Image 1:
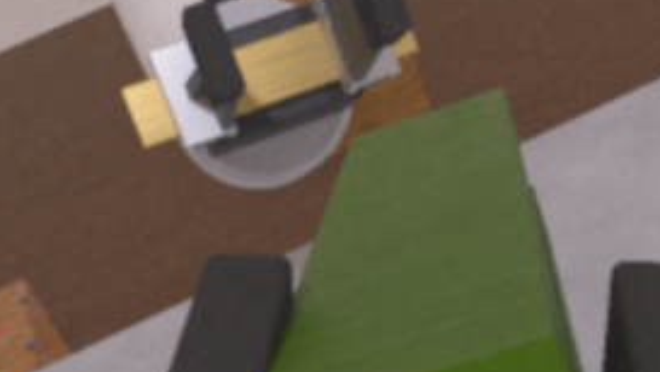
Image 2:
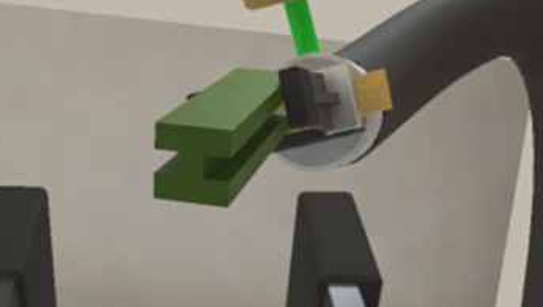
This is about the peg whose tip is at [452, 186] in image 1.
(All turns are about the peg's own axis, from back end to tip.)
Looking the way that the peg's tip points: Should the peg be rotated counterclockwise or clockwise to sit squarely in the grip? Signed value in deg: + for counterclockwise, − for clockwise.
-20
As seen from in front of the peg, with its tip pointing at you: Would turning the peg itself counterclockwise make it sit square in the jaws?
Yes
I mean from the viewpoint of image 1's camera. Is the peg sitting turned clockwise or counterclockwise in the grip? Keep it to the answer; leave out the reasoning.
Counterclockwise
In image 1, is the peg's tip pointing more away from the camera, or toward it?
Away
